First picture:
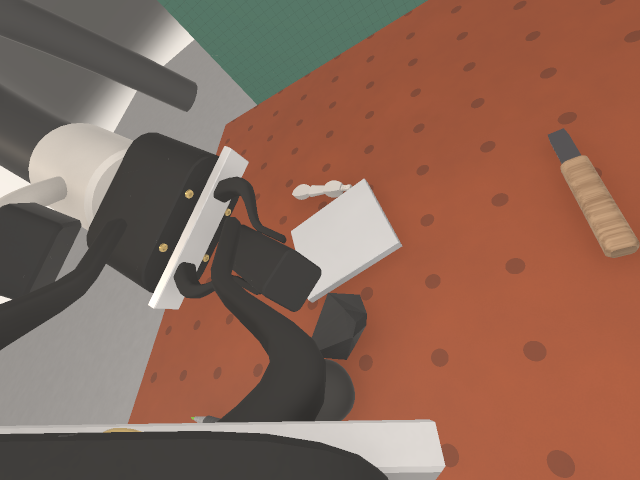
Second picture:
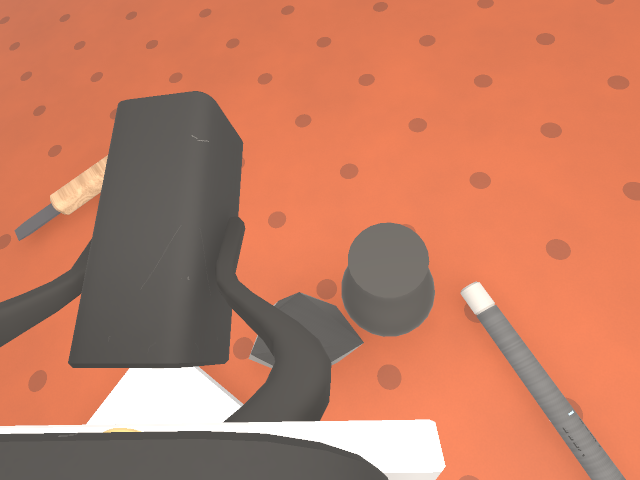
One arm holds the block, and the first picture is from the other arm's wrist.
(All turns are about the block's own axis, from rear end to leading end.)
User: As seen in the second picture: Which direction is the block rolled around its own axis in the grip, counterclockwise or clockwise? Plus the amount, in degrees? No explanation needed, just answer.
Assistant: Counterclockwise, 9 deg
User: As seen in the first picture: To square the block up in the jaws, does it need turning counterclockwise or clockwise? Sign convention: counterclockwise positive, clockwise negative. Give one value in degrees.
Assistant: +9
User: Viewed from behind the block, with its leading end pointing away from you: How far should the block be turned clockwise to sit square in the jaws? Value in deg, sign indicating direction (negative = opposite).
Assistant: +9
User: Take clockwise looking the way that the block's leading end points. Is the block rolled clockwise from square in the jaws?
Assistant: No
